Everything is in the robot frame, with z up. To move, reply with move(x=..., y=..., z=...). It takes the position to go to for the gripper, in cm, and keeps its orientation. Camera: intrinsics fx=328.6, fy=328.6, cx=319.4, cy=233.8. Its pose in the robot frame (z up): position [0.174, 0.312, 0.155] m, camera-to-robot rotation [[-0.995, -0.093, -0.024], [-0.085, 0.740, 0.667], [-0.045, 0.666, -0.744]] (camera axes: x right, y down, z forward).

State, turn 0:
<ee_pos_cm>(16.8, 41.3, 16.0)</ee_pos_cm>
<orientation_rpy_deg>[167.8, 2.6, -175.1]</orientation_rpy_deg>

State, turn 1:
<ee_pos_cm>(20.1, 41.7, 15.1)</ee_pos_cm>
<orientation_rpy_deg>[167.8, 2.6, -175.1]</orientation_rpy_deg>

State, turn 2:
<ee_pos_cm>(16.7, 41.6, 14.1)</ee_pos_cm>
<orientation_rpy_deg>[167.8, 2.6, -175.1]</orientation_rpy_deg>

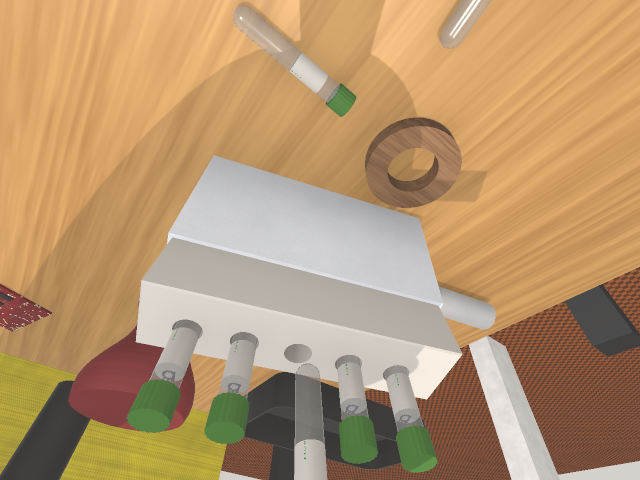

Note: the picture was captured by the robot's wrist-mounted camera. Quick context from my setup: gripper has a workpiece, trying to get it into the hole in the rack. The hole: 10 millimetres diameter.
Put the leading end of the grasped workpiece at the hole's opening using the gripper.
move(x=17.1, y=41.5, z=13.7)
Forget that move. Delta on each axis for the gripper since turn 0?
(-0.1, 0.3, -1.9)
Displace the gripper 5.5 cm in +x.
move(x=22.2, y=41.6, z=14.1)
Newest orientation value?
[167.8, 2.6, -175.1]
